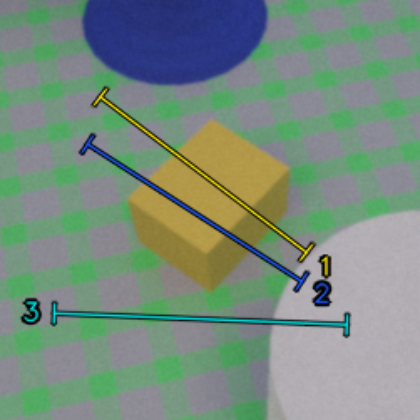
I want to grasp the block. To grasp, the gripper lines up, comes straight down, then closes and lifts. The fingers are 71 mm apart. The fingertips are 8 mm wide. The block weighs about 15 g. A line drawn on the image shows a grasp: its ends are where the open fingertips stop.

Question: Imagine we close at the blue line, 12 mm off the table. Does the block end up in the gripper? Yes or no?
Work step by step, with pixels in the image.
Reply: Open fingertips: (87, 144) and (301, 281)
Way in: clear.
The fingers overlap it by 8 mm from their tips.
Width at the pads: 25 mm
Once gripped, the pads press on it head-on.
Weight: about 15 g
Center of mass: (211, 205), 5 mm horizontally from the middle of where it's gripped
The pads can hold that.
Answer: Yes
